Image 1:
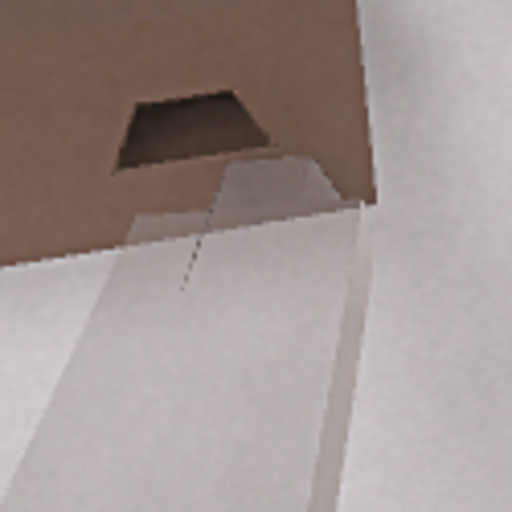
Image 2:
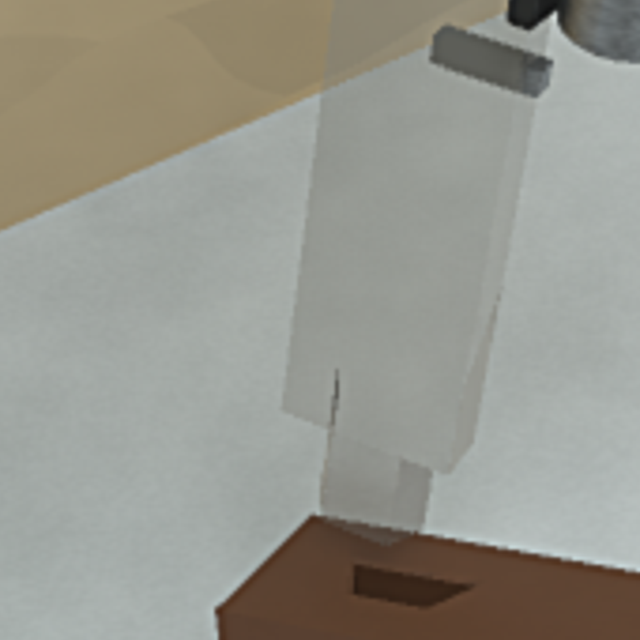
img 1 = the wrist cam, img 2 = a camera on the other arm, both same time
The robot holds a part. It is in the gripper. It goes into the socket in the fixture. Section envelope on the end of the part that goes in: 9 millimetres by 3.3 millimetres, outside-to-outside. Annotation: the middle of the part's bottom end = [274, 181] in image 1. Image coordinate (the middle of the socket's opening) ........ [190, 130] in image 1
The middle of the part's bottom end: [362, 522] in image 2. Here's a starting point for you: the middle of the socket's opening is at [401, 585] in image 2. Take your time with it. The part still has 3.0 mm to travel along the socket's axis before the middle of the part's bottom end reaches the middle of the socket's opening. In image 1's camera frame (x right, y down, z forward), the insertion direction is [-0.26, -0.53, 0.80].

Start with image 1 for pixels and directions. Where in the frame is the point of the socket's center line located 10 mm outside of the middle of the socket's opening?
[207, 196]

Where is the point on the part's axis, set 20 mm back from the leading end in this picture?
[230, 325]

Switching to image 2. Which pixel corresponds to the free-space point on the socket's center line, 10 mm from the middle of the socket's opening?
[391, 470]

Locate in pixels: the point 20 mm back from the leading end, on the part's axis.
[394, 312]

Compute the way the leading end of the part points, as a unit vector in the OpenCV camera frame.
[-0.11, 0.80, 0.59]

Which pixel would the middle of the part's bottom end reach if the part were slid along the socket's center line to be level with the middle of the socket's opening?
[365, 555]

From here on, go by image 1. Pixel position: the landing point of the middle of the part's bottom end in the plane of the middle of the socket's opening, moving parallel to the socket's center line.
[268, 162]

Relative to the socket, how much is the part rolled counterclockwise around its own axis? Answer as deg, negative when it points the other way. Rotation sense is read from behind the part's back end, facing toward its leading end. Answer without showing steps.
+2

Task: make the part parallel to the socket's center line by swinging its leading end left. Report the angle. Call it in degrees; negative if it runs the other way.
+14

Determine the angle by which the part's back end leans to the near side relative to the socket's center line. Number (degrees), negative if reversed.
+5

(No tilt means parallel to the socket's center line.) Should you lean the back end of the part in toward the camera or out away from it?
away

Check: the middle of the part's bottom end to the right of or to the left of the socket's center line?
Right

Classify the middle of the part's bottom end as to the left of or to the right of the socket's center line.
Right

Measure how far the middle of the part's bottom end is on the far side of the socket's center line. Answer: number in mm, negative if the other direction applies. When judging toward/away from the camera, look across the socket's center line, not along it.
+3.8

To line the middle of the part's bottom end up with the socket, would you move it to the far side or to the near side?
Near side
